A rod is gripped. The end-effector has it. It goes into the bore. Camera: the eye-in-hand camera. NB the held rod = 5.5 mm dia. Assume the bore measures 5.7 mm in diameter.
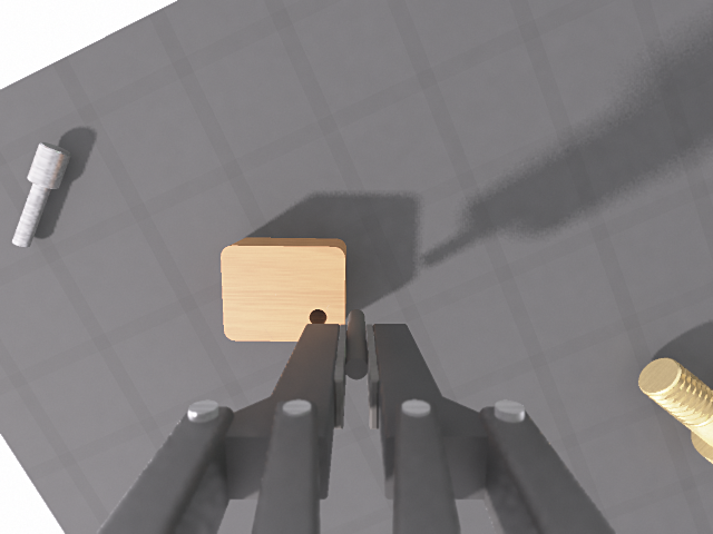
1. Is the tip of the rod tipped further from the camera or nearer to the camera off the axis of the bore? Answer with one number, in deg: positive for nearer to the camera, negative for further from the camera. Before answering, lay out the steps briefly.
Tip at (356, 317)
30 mm back along its center line: (356, 350)
If it were straight, that would be at (356, 350)
The difference has a component of 0.0 px nearer to the camera
At about 3.64 px/mm, that's 0.0 / 3.64 = 0.0 mm
Its back end leans asin(0.0 / 30) = 0° that way
=> 0
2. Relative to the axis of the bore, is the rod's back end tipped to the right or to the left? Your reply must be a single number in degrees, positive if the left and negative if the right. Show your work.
Tip at (356, 317)
30 mm back along its center line: (356, 350)
If it were straight, that would be at (356, 350)
The difference has a component of 0.0 px to the right
At about 3.84 px/mm, that's 0.0 / 3.84 = 0.0 mm
Its back end leans asin(0.0 / 30) = 0° that way
=> 0
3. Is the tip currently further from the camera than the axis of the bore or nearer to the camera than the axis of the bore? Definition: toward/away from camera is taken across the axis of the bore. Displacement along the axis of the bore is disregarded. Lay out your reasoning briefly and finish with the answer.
Tip at (356, 317), bore at (318, 317)
Gap along the axis ≈ 0.1 mm
Pushed straight in, it lands at (356, 317)
Its miss has a component of 5.7 px nearer to the camera
Scale that way ≈ 2.96 px/mm
Offset = 5.7 / 2.96 = 1.9 mm
=> Nearer
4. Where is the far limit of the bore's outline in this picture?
(316, 326)
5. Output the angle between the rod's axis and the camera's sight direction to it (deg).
17 deg
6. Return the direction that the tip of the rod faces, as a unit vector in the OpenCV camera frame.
[0.00, -0.18, 0.98]
